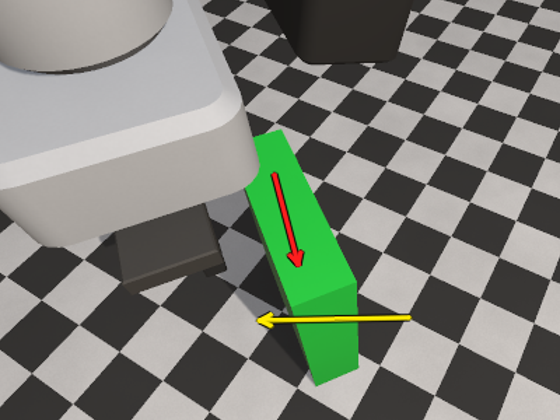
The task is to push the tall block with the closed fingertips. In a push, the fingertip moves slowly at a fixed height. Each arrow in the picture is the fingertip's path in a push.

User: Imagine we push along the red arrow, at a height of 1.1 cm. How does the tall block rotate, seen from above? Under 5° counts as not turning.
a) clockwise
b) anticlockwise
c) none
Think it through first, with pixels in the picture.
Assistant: The push goes from (274, 174) to (298, 264).
In the picture, it goes mostly down.
The center of mass is at (299, 267). Projected to the push's height, it's at (307, 299).
The push's line passes through the center of mass.
Pushing down, through the center of mass, slides it with almost no turn.
Answer: c
